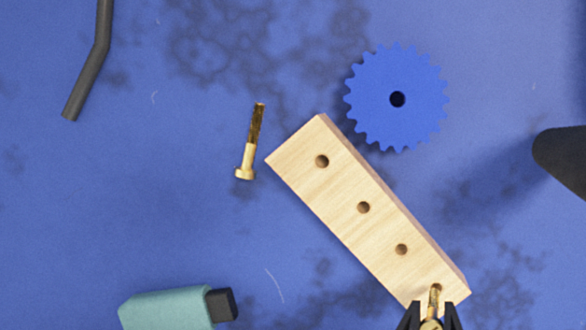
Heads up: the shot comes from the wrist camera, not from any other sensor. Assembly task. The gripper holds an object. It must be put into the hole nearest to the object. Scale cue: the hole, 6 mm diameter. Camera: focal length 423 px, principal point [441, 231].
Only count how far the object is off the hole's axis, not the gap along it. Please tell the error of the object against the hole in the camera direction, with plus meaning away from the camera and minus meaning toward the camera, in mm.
-3.5 mm

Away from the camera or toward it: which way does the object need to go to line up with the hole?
away

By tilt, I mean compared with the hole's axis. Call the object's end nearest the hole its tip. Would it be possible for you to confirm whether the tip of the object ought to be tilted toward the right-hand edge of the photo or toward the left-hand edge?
It ought to be tilted toward the left-hand edge.

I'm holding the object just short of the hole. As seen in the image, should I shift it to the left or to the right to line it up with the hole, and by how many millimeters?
To the right, 1.3 mm

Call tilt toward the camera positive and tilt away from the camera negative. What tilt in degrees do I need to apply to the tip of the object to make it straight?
+2°

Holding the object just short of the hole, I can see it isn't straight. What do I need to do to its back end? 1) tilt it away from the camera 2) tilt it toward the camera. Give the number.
1
